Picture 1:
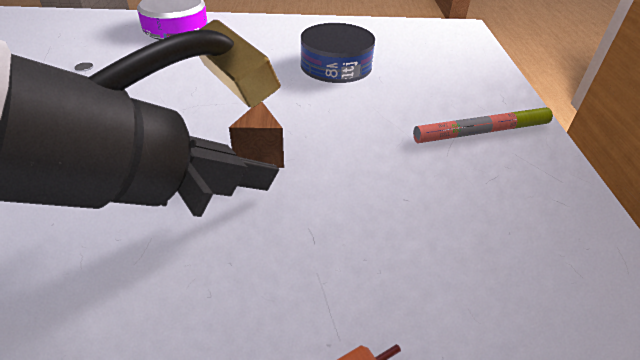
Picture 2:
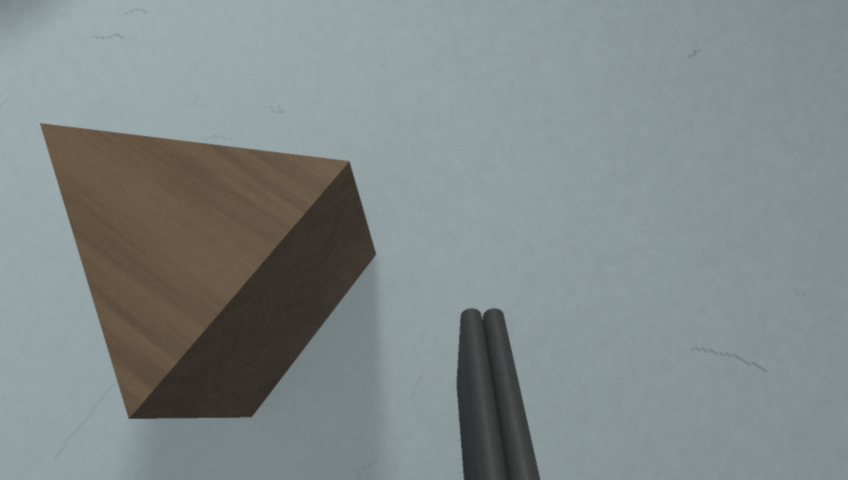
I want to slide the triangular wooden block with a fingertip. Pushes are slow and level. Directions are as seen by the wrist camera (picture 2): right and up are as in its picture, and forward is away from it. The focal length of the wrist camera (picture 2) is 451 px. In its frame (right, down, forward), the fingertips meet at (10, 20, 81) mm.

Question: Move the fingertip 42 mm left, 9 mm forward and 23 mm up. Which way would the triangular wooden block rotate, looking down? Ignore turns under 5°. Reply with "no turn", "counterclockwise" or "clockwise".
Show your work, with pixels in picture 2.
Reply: The push goes from (478, 348) to (261, 224).
In picture 2, it goes mostly left.
The center of mass is at (232, 266). Projected to the push's height, it's at (243, 274).
The push's line passes above the center of mass.
Pushing left, above the center of mass, turns it counterclockwise.
Answer: counterclockwise
